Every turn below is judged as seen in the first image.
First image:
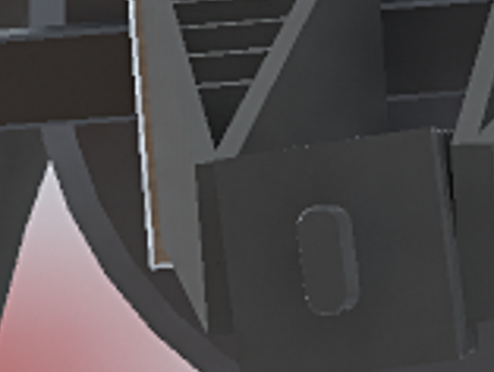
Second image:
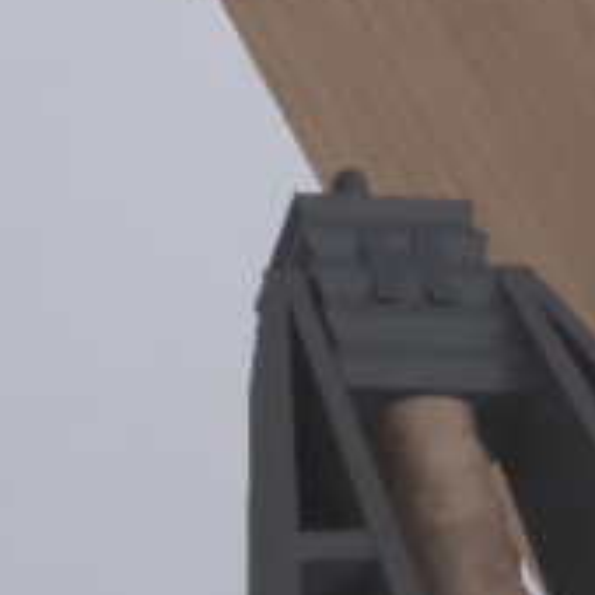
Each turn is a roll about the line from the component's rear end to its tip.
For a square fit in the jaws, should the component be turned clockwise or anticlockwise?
Clockwise

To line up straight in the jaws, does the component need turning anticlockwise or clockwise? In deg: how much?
Clockwise, 5°

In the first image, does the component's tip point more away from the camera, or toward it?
Toward
